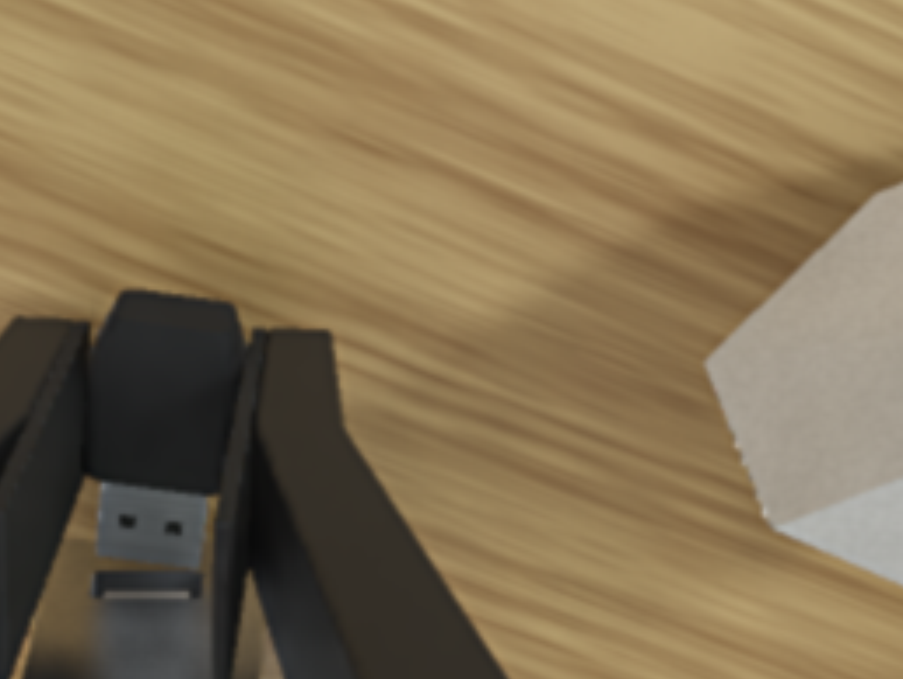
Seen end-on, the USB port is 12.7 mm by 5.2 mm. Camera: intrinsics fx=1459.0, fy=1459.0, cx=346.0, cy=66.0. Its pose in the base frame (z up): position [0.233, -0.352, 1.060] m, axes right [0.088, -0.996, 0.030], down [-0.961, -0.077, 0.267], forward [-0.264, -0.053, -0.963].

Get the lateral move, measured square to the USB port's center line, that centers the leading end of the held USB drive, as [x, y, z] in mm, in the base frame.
[0.0, 0.0, 2.1]
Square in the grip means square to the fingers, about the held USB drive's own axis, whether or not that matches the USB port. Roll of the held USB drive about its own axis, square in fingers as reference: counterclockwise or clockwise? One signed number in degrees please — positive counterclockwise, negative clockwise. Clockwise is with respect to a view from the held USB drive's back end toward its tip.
0
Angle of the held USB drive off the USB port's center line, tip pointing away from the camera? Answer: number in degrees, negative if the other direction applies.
9
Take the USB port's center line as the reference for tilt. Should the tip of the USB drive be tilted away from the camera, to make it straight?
No
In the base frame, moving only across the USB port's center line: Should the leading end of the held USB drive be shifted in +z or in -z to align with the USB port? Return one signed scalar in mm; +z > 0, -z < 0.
2
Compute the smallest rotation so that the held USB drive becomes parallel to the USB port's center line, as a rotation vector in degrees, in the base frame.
[0, 9, 6]
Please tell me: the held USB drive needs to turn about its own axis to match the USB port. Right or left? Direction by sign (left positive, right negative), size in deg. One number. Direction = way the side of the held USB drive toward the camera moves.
-3
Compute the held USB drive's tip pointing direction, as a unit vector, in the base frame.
[-0.99, 0.05, -0.15]
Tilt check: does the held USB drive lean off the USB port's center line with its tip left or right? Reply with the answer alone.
Left
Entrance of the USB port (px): (147, 584)
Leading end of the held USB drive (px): (149, 549)
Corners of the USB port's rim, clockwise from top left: (94, 570), (204, 571), (201, 599), (88, 597)
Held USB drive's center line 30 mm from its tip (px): (173, 333)
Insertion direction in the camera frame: [-0.04, 0.96, 0.27]
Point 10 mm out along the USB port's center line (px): (147, 507)
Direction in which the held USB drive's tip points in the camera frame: [-0.14, 0.91, 0.40]
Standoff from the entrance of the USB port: 3 mm
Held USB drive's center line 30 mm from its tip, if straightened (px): (149, 310)
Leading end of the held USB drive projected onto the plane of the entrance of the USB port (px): (149, 573)
